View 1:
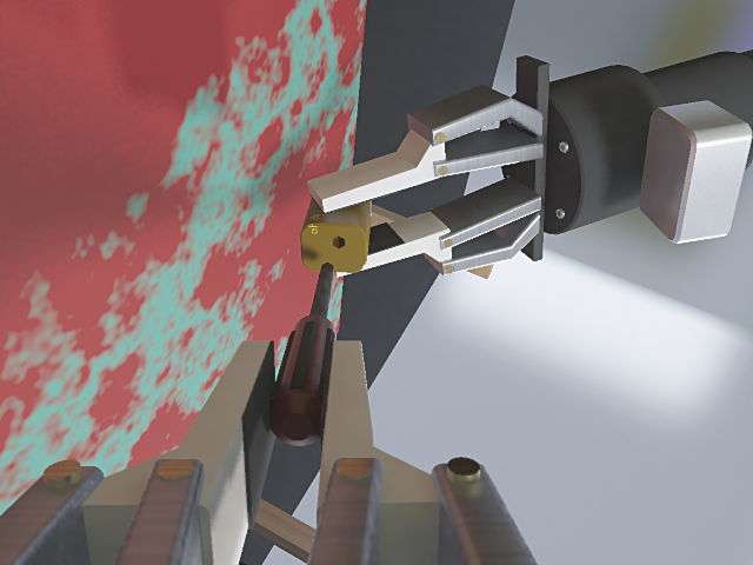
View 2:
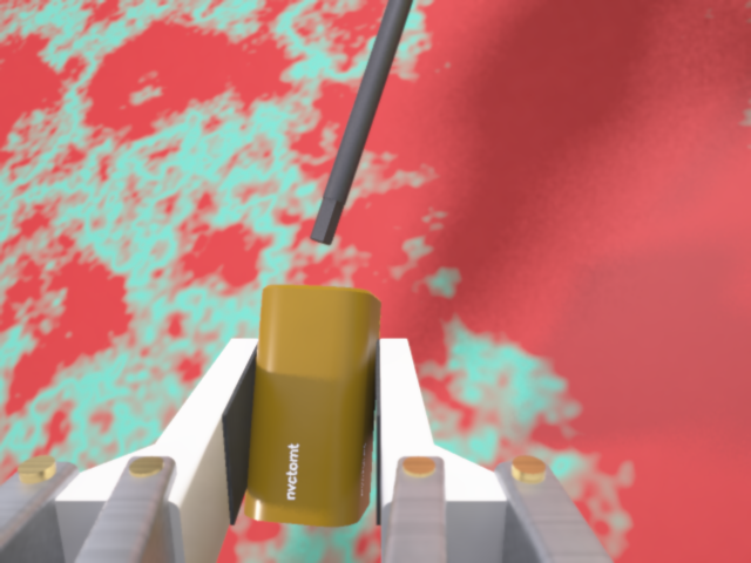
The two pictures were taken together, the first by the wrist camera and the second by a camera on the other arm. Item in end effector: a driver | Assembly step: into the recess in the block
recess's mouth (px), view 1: x=338, y=242
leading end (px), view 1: x=327, y=268
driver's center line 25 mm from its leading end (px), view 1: x=324, y=285
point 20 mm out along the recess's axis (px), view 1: x=333, y=267
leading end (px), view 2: x=320, y=242
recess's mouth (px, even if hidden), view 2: x=338, y=292
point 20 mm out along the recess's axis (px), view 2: x=343, y=203
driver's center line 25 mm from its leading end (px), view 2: x=354, y=139
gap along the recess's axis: 12 mm
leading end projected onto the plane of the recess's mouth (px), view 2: x=316, y=293
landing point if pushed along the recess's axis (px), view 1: x=330, y=254

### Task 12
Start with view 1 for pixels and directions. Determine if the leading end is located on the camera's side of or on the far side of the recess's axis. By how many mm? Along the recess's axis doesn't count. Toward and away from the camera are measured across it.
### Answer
6 mm to the far side

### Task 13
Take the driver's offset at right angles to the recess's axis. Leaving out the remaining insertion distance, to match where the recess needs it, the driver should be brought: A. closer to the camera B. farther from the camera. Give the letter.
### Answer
A

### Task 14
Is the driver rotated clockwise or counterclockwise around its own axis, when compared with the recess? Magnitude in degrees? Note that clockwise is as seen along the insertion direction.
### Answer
4 degrees clockwise

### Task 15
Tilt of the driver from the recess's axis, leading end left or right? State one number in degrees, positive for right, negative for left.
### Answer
0

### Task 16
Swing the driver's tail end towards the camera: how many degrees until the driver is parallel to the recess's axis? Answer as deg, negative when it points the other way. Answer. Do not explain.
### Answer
-16

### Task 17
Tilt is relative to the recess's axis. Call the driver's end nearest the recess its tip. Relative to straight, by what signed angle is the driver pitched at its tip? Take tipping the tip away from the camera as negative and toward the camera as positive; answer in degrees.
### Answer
-16°

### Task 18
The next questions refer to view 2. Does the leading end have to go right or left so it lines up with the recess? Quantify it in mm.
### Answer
5 mm right

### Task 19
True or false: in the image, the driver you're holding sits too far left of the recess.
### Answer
True
